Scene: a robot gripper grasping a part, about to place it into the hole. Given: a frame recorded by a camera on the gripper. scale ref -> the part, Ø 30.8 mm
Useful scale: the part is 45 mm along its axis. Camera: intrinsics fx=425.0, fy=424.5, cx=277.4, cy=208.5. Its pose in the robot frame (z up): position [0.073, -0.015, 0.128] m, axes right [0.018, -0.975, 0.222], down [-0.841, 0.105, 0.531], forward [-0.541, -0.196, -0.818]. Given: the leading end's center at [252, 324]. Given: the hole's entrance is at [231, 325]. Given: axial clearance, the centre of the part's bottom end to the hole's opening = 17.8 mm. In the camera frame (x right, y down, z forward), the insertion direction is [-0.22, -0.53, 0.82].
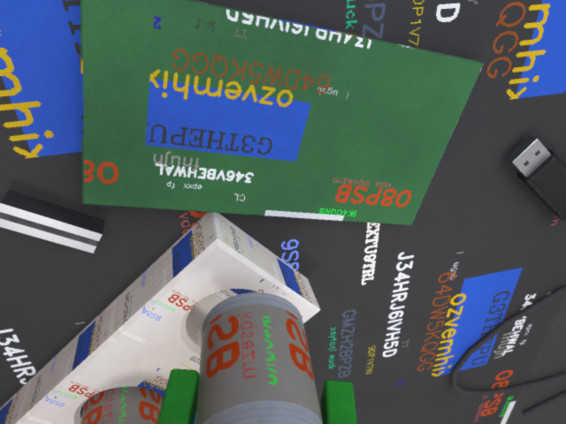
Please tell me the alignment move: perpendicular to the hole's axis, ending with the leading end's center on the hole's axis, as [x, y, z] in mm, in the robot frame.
[-18.9, 5.2, 0.0]
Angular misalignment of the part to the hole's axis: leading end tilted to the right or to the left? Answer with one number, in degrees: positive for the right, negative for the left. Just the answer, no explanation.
7.2
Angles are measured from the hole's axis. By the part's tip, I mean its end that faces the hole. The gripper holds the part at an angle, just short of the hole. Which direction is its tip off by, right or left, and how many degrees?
Right, 7.2 degrees
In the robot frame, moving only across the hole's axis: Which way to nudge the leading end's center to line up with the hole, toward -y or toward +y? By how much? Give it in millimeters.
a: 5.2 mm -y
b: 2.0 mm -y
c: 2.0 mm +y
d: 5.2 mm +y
d
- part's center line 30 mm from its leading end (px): [258, 415]
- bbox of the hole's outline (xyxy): [186, 292, 274, 355]
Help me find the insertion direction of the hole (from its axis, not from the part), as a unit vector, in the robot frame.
[0.00, 0.00, -1.00]
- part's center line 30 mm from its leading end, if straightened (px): [273, 413]
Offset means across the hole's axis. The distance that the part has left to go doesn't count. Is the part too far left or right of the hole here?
right
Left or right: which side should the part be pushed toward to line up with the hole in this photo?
left
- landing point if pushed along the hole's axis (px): [244, 285]
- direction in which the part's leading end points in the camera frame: [-0.10, -0.54, 0.83]
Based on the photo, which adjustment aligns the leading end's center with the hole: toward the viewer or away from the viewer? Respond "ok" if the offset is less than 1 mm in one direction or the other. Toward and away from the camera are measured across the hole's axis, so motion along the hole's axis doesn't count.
away
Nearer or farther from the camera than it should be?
nearer
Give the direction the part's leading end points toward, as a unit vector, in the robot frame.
[0.00, -0.13, -0.99]
